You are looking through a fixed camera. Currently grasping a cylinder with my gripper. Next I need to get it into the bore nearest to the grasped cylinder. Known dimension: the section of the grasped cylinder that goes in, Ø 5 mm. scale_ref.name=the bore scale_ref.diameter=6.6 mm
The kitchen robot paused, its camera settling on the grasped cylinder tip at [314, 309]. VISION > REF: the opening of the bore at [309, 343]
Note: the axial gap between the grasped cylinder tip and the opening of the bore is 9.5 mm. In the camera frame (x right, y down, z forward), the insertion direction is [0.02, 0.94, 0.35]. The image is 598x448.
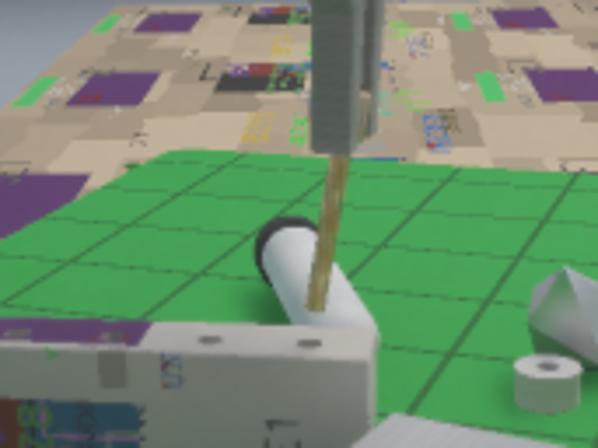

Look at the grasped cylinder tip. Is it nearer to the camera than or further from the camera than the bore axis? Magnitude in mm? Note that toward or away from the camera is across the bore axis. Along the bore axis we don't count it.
Unclear from this view: somewhere between 5.0 mm nearer and 6.0 mm further. A closer look or another angle would help.
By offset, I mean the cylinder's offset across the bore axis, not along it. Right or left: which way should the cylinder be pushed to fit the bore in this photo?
It should be pushed to the left.
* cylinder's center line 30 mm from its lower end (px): [334, 189]
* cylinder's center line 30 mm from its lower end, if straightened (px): [314, 189]
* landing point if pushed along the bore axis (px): [315, 346]
